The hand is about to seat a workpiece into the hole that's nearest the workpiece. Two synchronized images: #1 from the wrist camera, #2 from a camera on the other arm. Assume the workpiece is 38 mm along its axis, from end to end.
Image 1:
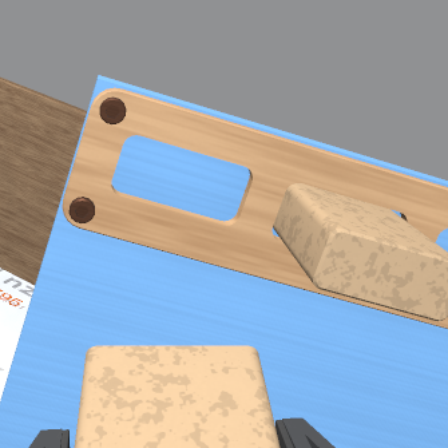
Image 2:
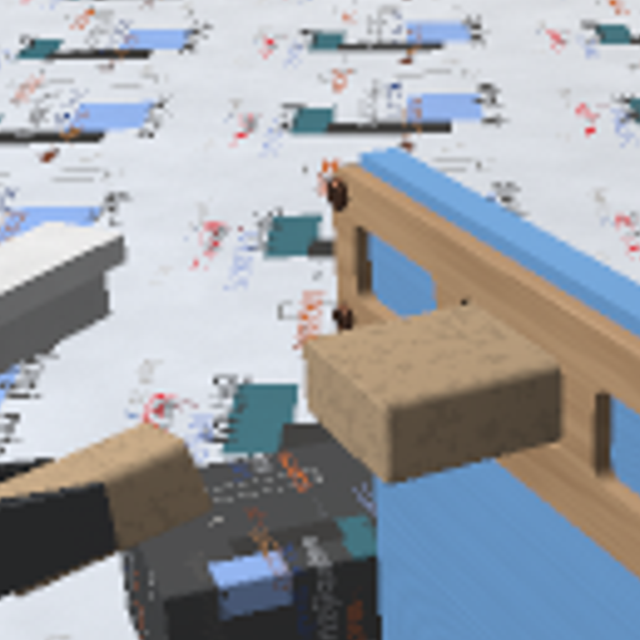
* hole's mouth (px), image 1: (182, 181)
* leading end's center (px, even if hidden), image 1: (171, 372)
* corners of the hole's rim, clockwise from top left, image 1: (127, 131), (256, 169), (235, 228), (108, 192)
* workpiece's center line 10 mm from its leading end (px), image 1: (173, 414)
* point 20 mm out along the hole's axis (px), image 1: (192, 206)
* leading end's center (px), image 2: (179, 463)
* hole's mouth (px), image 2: (393, 288)
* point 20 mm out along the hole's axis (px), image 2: (298, 308)
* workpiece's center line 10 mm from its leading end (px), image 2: (131, 484)
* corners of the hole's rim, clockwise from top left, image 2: (353, 220), (434, 276), (436, 360), (357, 299)
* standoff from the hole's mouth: 46.3 mm
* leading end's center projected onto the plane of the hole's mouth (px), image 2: (399, 410)
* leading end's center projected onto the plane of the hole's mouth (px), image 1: (154, 271)
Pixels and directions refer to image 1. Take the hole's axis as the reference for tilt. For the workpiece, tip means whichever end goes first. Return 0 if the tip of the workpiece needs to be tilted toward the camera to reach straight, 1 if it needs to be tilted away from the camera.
1
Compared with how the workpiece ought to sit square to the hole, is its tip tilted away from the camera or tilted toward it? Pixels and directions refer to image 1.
Toward it
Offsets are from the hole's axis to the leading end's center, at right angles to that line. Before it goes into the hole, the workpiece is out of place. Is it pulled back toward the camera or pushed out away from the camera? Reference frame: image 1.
Pushed out
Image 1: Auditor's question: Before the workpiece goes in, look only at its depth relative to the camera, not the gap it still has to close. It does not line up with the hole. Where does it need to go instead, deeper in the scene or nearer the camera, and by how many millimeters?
Nearer the camera, 22.6 mm
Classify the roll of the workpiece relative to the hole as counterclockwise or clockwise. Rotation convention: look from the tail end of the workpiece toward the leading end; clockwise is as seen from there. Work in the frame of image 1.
counterclockwise
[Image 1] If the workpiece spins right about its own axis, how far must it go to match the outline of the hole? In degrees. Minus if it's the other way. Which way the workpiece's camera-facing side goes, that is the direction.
18
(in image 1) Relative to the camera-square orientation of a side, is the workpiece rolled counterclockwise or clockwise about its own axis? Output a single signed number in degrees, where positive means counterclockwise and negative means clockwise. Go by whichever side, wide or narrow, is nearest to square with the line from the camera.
-3
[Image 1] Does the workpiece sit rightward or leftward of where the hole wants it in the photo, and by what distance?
Leftward, 13.5 mm
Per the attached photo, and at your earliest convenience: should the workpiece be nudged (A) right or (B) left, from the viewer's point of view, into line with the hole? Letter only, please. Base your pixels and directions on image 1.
A
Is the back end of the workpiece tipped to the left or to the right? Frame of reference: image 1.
left
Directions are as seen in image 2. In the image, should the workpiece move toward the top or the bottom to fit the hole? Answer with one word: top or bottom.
top
